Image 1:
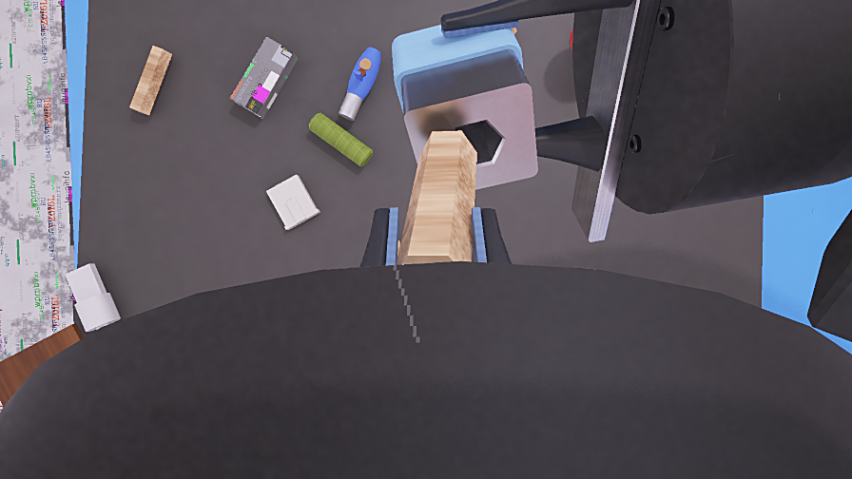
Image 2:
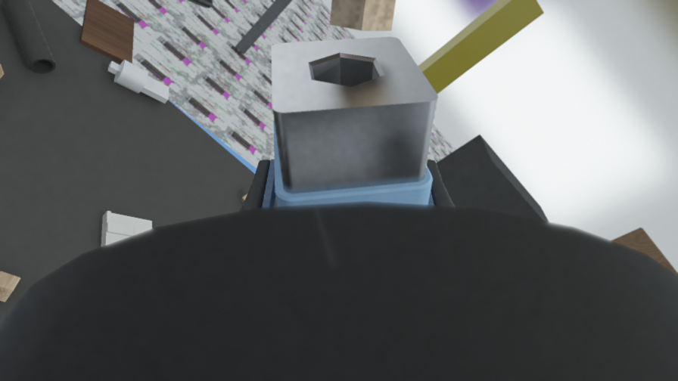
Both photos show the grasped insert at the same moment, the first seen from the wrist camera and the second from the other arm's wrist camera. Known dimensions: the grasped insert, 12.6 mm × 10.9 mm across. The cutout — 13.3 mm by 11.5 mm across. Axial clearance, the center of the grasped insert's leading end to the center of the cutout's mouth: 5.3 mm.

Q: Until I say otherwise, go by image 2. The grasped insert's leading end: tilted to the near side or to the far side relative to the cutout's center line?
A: near side
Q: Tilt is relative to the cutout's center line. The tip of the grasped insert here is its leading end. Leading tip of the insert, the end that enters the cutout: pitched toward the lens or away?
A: Toward the lens
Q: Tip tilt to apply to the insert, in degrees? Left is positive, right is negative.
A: -5.8°
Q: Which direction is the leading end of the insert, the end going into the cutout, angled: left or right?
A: left
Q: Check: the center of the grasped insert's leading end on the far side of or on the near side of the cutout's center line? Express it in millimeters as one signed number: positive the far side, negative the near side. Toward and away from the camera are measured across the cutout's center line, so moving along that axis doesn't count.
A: +6.7
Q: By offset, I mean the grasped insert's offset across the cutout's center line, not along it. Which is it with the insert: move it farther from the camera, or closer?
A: Move it closer to the camera, 6.7 mm.
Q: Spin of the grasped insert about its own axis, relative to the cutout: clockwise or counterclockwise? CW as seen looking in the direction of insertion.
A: clockwise
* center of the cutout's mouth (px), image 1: (474, 146)
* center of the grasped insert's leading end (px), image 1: (448, 153)
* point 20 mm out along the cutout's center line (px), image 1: (489, 203)
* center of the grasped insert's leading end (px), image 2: (359, 25)
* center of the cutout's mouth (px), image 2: (345, 68)
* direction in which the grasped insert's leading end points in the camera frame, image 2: [-0.10, 0.86, 0.51]
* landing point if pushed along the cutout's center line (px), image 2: (359, 53)
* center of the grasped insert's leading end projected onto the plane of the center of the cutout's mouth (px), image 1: (445, 139)
